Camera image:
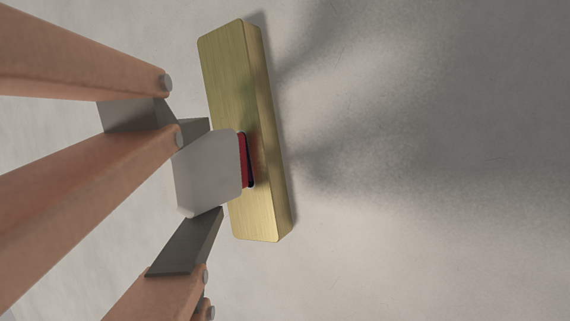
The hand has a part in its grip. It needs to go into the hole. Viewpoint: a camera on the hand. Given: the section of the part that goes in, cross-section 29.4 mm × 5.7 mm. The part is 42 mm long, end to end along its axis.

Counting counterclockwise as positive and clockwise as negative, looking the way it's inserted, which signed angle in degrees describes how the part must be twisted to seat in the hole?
10°

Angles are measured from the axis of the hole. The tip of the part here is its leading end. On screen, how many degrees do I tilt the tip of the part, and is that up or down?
2°, down

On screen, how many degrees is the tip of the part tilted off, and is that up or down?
2°, up

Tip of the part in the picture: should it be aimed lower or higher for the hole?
lower

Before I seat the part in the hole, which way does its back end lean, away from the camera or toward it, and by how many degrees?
Away from the camera, by 5 degrees.
